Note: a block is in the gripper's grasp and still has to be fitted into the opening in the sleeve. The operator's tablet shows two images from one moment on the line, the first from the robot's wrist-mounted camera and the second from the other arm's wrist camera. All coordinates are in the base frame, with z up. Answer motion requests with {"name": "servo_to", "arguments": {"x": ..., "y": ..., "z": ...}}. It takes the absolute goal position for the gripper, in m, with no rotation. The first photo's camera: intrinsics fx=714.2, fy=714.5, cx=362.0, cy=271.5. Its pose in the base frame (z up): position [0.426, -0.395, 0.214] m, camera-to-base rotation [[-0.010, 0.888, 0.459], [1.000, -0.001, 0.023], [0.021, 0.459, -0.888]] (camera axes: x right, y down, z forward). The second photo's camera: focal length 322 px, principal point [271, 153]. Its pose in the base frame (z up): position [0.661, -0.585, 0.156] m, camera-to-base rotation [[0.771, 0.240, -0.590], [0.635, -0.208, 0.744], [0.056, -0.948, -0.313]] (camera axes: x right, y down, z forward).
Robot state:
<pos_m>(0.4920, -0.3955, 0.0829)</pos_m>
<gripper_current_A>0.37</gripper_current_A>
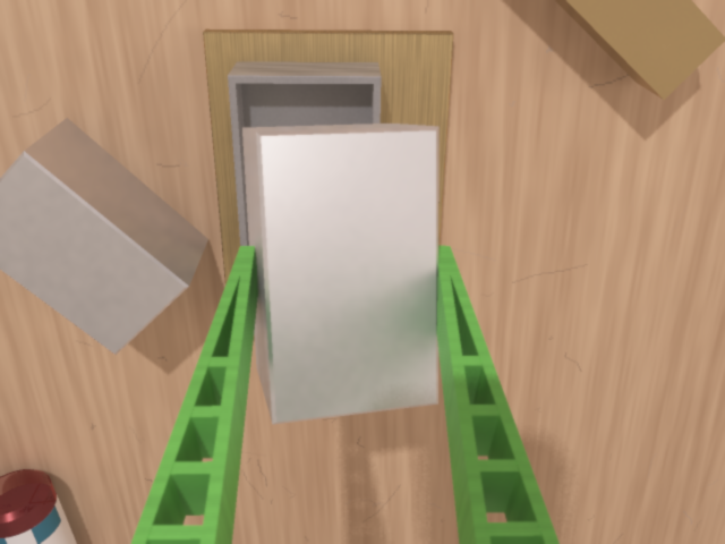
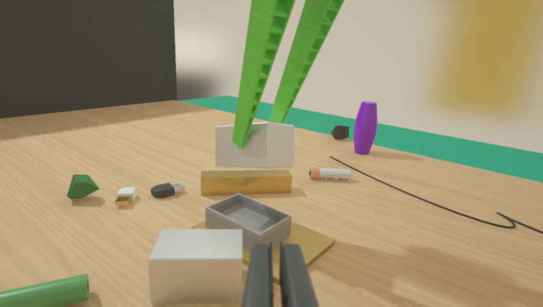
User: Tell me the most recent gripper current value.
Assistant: 0.37 A
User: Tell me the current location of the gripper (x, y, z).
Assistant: (0.4920, -0.3955, 0.0829)
